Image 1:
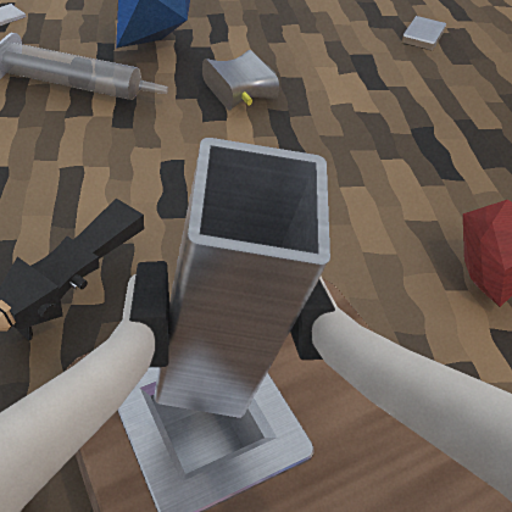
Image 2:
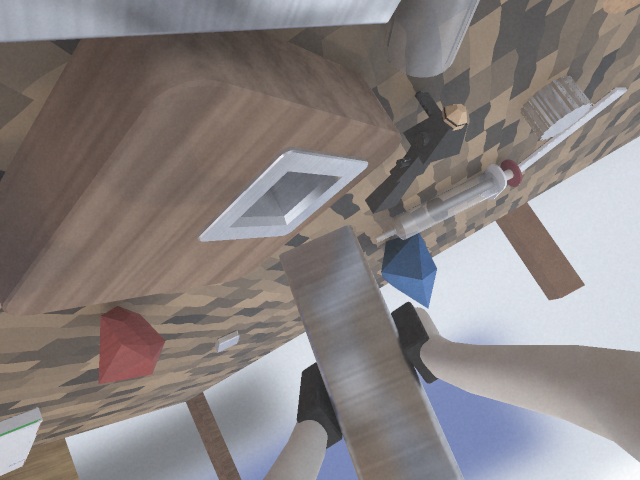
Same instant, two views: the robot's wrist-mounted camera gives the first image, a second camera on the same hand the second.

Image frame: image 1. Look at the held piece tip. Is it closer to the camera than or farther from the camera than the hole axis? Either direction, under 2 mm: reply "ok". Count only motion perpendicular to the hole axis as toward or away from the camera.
ok
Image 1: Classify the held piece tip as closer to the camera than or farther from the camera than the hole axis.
farther
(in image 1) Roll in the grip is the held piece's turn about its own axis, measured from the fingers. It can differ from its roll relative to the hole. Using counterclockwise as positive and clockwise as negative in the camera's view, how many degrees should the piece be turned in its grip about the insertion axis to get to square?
+9°
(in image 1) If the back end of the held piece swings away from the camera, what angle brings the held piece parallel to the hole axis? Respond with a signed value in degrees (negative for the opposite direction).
10
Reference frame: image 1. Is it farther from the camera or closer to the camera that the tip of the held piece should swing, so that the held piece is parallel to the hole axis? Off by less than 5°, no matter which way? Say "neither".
closer
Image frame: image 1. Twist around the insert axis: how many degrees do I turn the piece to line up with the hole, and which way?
31°, counterclockwise
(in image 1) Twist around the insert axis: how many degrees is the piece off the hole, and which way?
31°, clockwise
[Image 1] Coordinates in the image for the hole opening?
(206, 411)
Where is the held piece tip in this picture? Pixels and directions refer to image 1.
(203, 365)
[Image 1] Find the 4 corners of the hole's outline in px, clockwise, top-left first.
(150, 391), (224, 361), (265, 433), (185, 469)
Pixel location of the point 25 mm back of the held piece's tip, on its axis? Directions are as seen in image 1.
(220, 315)
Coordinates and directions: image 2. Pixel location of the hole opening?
(287, 201)
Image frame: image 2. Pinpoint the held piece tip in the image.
(322, 253)
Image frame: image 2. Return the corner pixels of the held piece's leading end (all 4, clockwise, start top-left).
(277, 255), (350, 223), (361, 252), (297, 279)
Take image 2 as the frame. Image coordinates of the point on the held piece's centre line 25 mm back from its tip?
(356, 339)
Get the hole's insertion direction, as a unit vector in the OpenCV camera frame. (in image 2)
[-0.47, -0.85, 0.26]
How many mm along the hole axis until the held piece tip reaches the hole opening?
17.4 mm
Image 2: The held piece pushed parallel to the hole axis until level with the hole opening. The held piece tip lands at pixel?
(292, 200)
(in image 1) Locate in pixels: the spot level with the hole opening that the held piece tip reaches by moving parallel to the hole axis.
(200, 406)
